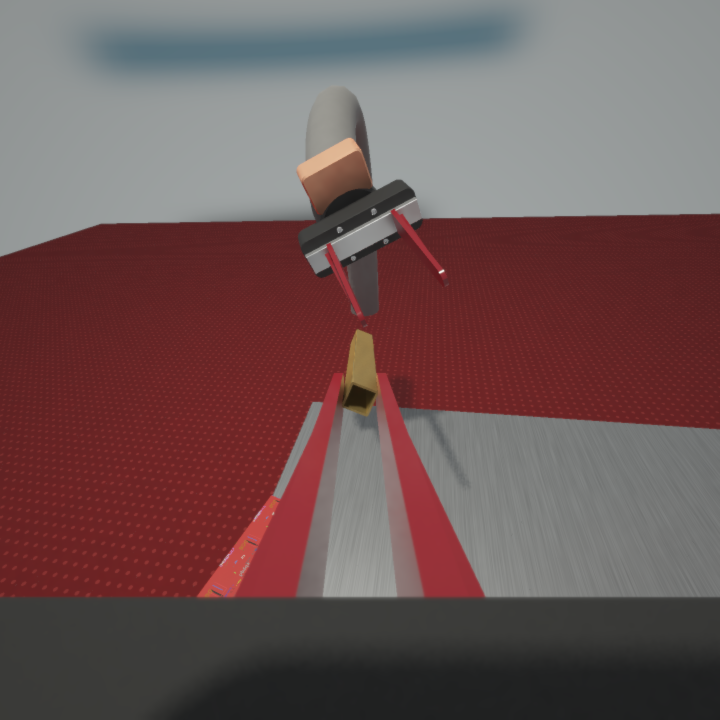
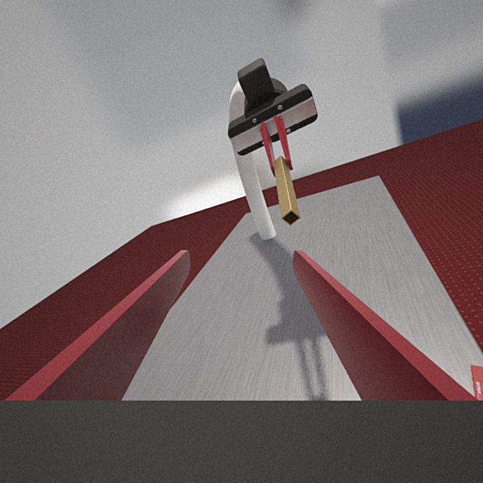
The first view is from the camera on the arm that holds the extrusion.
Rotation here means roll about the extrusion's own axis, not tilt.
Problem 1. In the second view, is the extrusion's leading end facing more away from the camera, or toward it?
toward
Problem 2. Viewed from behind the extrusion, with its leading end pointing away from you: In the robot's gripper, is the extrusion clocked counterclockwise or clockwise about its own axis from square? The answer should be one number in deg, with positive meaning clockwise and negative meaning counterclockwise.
22
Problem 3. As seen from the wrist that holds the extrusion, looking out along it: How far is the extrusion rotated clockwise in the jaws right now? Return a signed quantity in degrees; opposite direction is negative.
22
